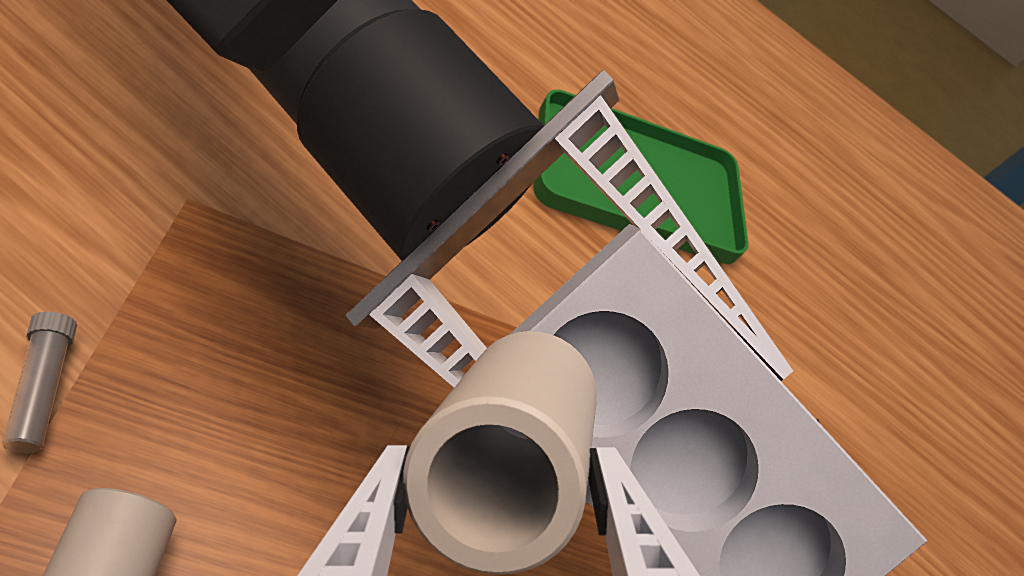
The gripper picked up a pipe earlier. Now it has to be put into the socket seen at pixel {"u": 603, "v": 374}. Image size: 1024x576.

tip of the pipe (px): [531, 394]
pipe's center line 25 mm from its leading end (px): [521, 420]
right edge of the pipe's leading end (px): [596, 397]
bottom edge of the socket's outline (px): [602, 437]
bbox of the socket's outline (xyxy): [539, 311, 668, 437]
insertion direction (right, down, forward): [0.02, -0.14, 0.99]
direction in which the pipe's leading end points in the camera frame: [0.13, -0.13, 0.98]

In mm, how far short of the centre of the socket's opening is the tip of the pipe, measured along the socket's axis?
Unclear from nearly end-on: roughly 16 to 43 mm. A look from the side would settle it.
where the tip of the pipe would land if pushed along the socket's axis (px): [531, 372]

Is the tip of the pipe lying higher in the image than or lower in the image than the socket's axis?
higher

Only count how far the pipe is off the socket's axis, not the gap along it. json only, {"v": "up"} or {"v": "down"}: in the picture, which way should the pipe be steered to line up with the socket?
{"v": "down"}

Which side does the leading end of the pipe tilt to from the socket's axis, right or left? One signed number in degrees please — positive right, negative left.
7
